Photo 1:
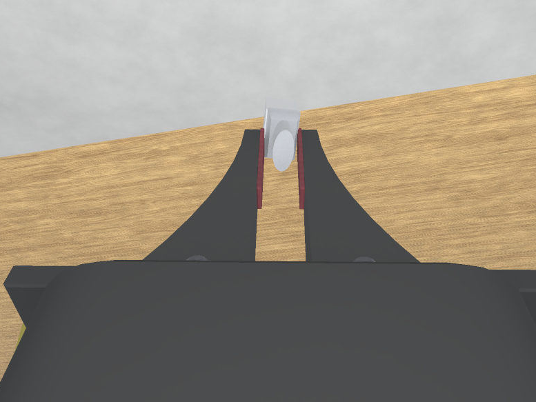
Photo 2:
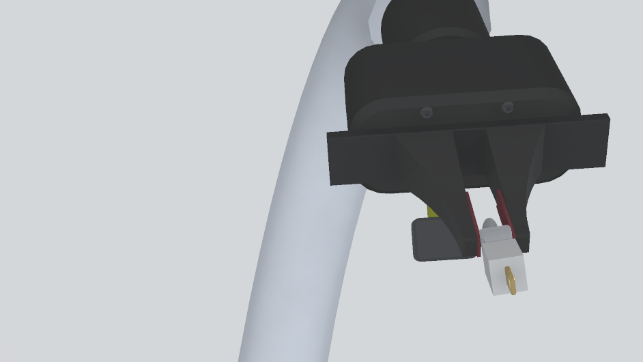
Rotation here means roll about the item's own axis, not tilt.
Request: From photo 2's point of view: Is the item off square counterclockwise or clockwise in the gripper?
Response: Counterclockwise
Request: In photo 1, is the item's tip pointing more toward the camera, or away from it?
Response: Away
